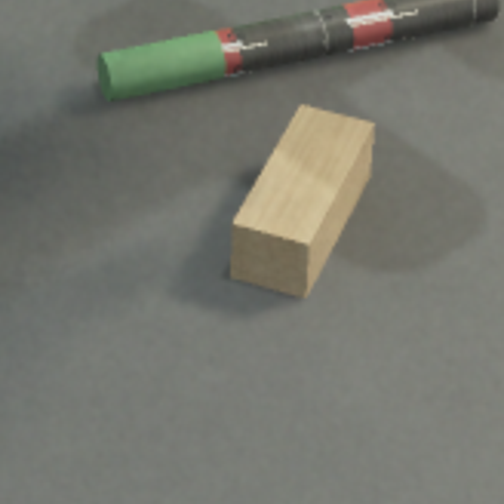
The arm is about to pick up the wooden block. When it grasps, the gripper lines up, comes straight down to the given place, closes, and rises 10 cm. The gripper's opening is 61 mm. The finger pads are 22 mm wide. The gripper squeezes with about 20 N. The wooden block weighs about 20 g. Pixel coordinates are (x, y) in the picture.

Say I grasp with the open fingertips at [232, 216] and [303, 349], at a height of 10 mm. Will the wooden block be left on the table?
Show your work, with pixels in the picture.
Way in: a finger hits the wooden block at [262, 171].
Answer: Yes
